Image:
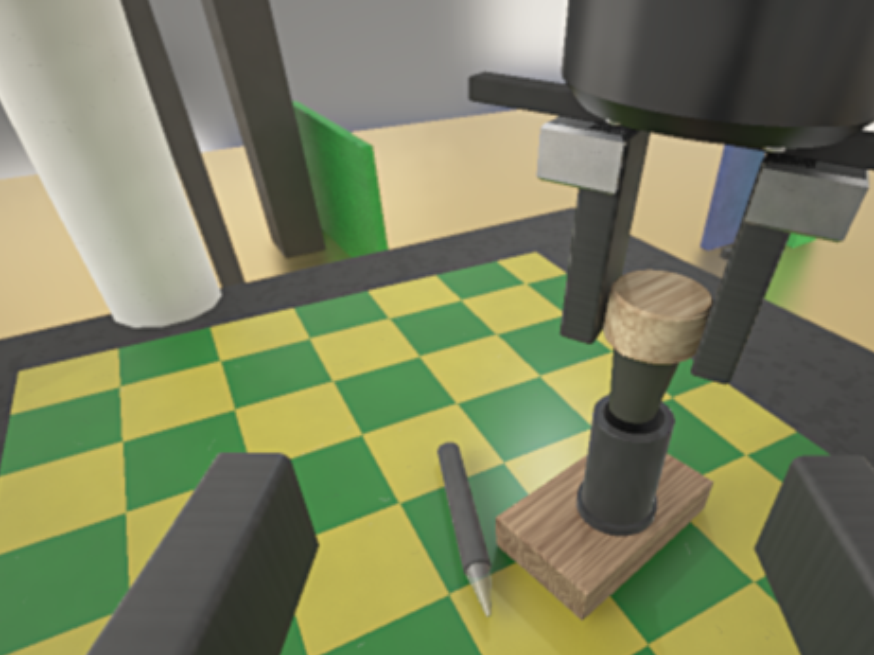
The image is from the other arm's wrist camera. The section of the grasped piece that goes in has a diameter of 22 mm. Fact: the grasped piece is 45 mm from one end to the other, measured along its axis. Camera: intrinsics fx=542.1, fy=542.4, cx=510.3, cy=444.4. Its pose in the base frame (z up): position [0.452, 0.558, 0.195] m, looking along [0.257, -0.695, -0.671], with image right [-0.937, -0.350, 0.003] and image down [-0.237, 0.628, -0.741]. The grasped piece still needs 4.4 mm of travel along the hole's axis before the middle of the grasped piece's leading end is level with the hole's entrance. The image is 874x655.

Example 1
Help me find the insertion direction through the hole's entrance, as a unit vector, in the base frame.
[0.00, 0.00, -1.00]
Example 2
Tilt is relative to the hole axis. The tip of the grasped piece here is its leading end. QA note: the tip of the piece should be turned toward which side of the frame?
Right
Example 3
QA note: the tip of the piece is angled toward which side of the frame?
Left
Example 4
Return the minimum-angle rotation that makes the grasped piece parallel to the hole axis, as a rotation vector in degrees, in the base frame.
[0, 3, 0]
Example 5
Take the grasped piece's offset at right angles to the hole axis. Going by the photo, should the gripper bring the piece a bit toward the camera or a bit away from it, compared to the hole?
A bit away from the camera, 2 mm.
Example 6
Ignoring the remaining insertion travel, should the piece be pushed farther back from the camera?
Yes.
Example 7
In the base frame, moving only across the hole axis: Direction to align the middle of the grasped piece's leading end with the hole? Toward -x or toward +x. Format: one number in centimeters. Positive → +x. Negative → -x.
-0.1
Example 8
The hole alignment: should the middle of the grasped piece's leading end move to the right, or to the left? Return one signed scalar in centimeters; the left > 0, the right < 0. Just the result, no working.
-0.1
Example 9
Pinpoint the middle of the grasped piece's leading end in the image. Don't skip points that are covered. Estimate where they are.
(632, 407)
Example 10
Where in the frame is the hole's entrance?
(633, 414)
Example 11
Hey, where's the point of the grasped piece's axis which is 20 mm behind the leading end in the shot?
(644, 361)
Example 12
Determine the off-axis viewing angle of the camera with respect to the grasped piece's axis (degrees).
52.6
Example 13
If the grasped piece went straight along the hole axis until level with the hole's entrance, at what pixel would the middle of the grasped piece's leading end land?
(630, 416)
